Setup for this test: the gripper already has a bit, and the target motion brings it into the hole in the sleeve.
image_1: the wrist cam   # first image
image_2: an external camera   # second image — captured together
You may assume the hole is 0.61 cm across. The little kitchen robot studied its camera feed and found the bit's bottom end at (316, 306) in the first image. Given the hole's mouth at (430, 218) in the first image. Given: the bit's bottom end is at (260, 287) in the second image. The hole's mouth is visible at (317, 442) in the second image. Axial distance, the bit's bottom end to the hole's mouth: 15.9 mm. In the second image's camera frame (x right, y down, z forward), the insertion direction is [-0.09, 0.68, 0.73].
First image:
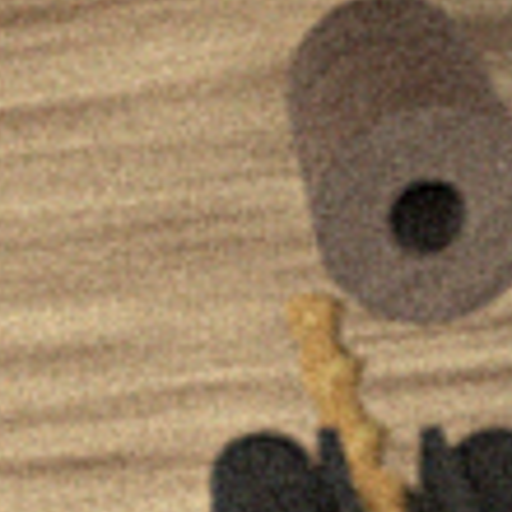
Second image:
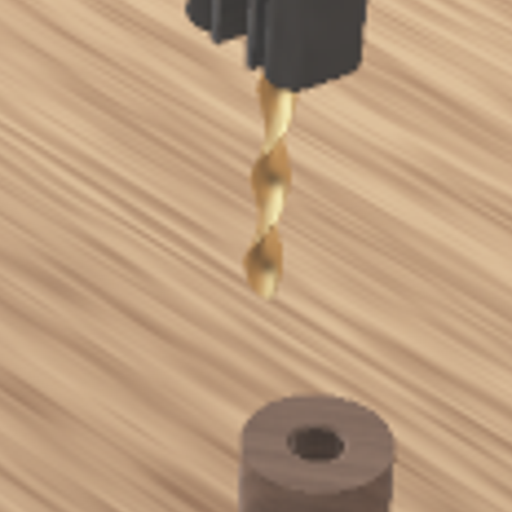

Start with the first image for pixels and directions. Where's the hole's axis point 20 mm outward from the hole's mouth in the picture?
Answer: (467, 319)

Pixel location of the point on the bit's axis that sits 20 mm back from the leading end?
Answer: (350, 417)

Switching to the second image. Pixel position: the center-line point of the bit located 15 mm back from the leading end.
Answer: (270, 174)

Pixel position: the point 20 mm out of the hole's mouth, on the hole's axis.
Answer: (323, 299)

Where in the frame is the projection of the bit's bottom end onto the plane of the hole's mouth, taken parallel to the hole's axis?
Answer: (258, 400)

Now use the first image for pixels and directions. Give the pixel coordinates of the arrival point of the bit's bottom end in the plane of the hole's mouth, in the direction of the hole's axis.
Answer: (299, 227)

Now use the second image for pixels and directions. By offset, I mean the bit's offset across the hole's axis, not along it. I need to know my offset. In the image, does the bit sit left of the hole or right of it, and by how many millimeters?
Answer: Left of it, 7 mm

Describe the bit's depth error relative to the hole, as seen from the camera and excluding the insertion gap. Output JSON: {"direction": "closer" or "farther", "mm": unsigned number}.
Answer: {"direction": "farther", "mm": 7}

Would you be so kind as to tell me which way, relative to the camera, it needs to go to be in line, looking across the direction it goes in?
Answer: Toward the camera
